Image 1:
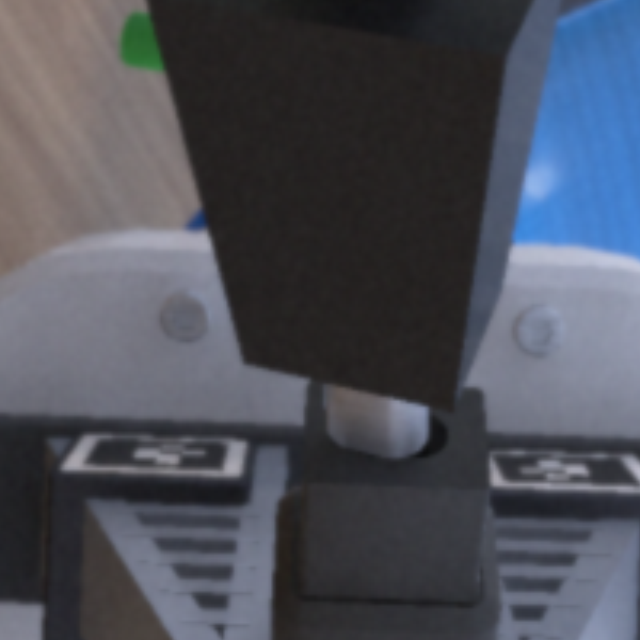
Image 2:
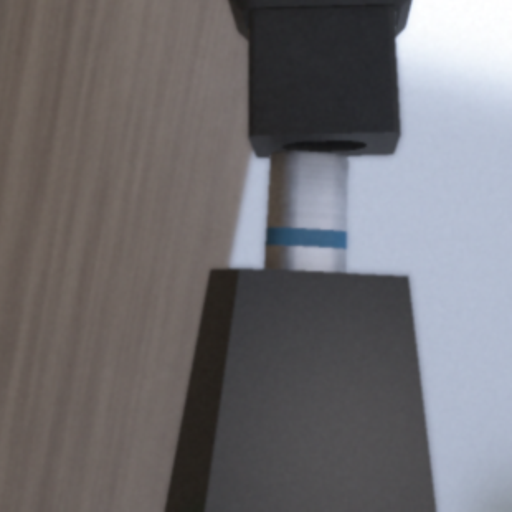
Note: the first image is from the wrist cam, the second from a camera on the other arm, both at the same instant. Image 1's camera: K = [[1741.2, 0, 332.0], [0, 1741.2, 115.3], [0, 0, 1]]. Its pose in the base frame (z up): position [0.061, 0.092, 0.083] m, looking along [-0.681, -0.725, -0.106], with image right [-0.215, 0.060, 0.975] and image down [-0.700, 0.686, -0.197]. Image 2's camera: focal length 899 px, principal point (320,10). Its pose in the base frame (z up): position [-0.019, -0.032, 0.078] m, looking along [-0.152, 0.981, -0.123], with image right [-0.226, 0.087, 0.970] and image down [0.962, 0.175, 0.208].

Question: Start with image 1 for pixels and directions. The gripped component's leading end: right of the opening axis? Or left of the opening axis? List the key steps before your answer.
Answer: Tip at (377,431), opening at (395,433)
Gap along the axis ≈ 0.5 mm
Pushed straight in, it lands at (376,438)
Its miss has a component of 18.8 px left
Scale that way ≈ 17.64 px/mm
Offset = 18.8 / 17.64 = 1.1 mm
So: Left

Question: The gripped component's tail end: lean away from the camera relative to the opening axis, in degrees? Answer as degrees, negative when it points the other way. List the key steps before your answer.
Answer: If it were straight, the gripped component would be seen about 46° from end-on
It's seen about 44° from end-on
Its tail end leans 46 - 44 = 2° towards the camera, so its tip points away from the camera
So: -2

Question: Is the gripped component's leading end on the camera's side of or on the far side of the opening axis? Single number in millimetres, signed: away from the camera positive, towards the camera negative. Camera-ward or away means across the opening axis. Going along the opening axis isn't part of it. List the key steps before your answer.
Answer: Image 1: tip at (377,431), opening at (395,433)
Image 2: tip at (309,155), opening at (324,146)
Let g be the gap along the axis, d the offset away from image 1's camera, and s the offset to the right in image 1
s ≈ -1.1 mm
In image 1 it looks 0.0 mm out along the axis: 0.72 g + 0.69 d + 0.01 s = 0.0
In image 2 it looks 0.6 mm out along the axis: 0.98 g - 0.2 d + 0.01 s = 0.6
Solving: g = 0.5 mm, d = -0.5 mm
So: -0.5

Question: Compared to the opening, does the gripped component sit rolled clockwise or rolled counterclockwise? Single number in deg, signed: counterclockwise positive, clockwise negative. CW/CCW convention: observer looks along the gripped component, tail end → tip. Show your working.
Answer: Across its tip, its midline runs from (328,420) to (425,443)
Matched to the opening, that would run from (326,431) to (428,431)
So it's rolled about 18° clockwise
So: -18

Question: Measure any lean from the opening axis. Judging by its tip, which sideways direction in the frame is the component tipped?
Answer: Right

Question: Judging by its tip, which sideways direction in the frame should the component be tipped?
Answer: Left

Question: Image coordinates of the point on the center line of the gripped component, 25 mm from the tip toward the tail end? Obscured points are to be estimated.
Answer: (372,66)

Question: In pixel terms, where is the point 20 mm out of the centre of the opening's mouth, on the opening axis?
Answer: (419,143)

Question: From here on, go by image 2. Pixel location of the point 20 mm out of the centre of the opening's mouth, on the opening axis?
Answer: (332,456)

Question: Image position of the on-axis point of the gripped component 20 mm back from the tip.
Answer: (297,462)

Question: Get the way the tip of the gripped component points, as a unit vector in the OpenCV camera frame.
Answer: [0.04, -0.95, 0.30]

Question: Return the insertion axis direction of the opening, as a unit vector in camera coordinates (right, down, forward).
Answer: [-0.02, -0.94, 0.34]

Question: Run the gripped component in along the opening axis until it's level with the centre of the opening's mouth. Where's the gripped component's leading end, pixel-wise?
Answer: (309,148)
